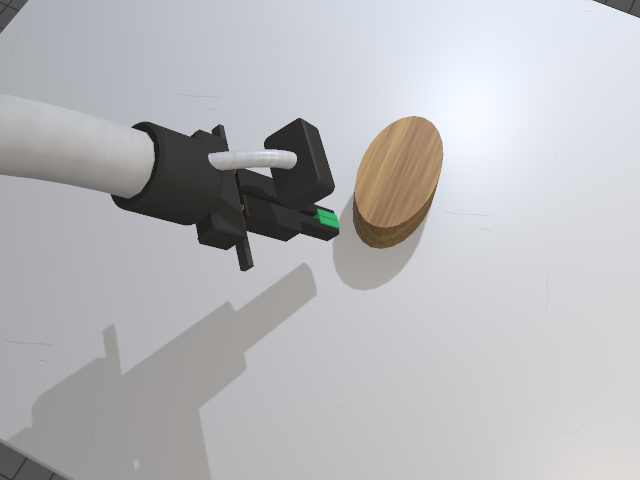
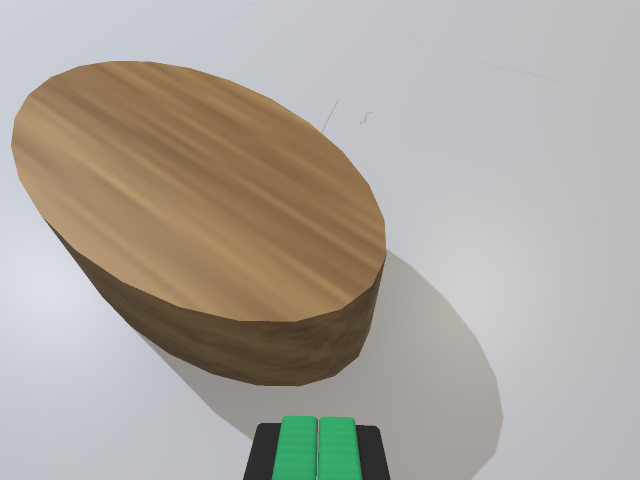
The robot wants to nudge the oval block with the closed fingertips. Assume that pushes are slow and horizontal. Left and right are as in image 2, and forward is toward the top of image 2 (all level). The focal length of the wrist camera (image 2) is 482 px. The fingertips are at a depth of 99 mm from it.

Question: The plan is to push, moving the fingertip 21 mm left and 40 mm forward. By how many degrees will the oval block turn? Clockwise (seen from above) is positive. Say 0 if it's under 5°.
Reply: 0

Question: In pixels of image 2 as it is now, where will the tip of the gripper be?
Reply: (236, 289)
